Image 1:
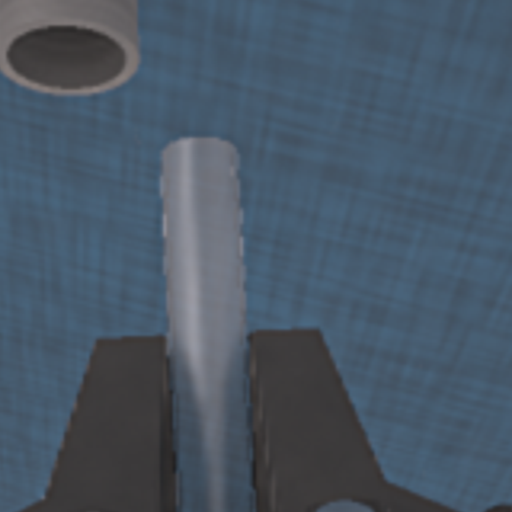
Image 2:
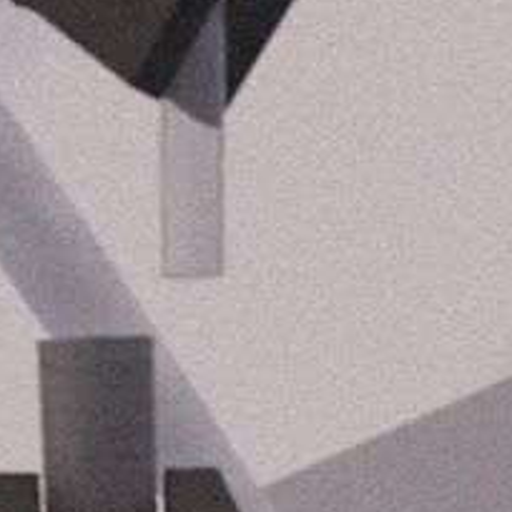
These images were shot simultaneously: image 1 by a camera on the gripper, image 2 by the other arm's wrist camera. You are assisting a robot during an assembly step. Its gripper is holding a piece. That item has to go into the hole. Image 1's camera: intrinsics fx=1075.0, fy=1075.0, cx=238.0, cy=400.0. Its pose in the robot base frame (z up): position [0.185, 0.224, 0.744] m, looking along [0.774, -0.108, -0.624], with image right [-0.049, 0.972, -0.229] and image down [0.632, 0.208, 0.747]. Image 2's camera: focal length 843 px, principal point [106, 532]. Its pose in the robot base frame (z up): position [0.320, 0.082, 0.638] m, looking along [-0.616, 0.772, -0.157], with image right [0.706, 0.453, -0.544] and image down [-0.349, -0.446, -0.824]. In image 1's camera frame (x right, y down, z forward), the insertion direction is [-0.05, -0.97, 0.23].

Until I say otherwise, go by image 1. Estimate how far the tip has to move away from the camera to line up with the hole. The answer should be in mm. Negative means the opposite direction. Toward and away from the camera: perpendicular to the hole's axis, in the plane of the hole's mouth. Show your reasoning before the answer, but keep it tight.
Image 1: tip at [199, 154], hole at [67, 59]
Image 2: tip at [192, 276], hole at [95, 338]
Let g be the gap along the axis, d the offset away from image 1's camera, and s the offset to the right in image 1
s ≈ 15.0 mm
In image 1 it looks 10.4 mm out along the axis: 0.86 g + 0.51 d - 0.03 s = 10.4
In image 2 it looks 14.5 mm across the axis (right is positive): 0.79 d + 0.61 s = 14.5
Solving: g = 8.6 mm, d = 6.8 mm
So: -6.8

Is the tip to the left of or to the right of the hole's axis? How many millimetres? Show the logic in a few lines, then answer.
Tip at [199, 154], hole at [67, 59]
Gap along the axis ≈ 8.6 mm
Pushed straight in, it lands at [196, 89]
Its miss has a component of 128.3 px to the right
Scale that way ≈ 8.54 px/mm
Offset = 128.3 / 8.54 = 15.0 mm
So: 15.0 mm right
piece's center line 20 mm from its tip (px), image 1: [207, 314]
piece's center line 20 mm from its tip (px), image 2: [191, 129]
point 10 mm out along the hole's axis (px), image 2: [92, 263]
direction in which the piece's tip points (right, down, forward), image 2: [0.03, 0.98, 0.19]
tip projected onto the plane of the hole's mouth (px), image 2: [193, 336]
